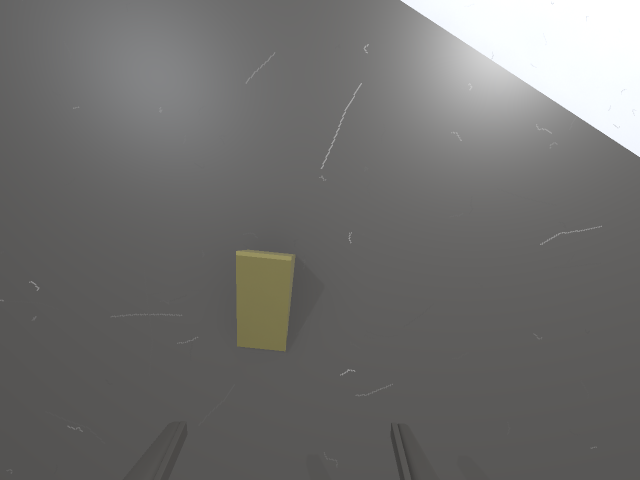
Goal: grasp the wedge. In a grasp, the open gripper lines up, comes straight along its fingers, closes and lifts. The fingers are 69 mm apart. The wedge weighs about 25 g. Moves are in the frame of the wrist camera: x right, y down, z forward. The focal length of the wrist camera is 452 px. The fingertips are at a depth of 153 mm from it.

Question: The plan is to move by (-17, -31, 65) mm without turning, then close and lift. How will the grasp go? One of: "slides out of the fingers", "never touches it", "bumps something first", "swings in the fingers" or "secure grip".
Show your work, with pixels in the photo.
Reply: Open fingertips: (191, 307) and (333, 308)
Their height above the table: 31 mm
Way in: clear.
Between the pads: nothing. They close 9 mm short of it.
Answer: never touches it
